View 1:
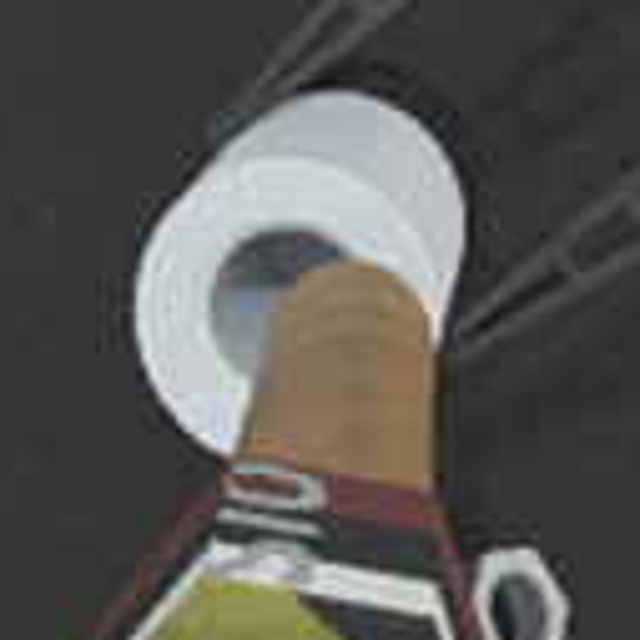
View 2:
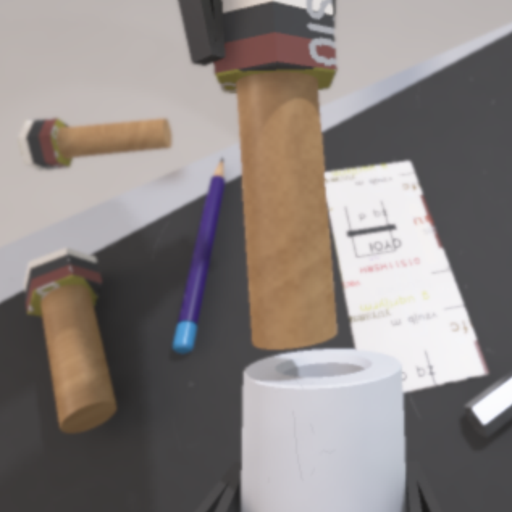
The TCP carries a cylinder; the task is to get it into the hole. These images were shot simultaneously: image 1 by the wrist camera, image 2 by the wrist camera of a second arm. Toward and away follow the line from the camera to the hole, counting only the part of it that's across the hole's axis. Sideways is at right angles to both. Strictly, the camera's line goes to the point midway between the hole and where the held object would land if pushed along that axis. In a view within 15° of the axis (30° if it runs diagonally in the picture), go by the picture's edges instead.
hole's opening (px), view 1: (284, 315)
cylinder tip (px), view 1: (350, 343)
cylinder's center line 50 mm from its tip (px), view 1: (312, 588)
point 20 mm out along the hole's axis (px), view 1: (245, 387)
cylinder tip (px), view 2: (295, 336)
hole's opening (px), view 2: (324, 364)
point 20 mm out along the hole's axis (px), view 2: (323, 277)
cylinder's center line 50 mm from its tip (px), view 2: (279, 115)
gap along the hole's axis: 7.7 mm
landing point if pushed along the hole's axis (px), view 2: (295, 373)
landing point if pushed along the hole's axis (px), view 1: (361, 317)
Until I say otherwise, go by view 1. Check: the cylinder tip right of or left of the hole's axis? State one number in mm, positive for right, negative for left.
+8.2
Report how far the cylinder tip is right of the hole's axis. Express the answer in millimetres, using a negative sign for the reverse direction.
+8.2
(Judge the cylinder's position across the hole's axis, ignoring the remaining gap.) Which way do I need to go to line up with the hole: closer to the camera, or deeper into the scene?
Deeper into the scene.
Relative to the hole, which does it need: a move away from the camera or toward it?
away
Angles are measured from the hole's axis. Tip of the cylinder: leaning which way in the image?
Left
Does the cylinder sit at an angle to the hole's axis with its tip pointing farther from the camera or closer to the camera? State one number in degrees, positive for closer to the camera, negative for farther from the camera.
-3
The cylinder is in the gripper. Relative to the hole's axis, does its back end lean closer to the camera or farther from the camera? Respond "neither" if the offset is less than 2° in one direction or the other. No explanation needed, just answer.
closer
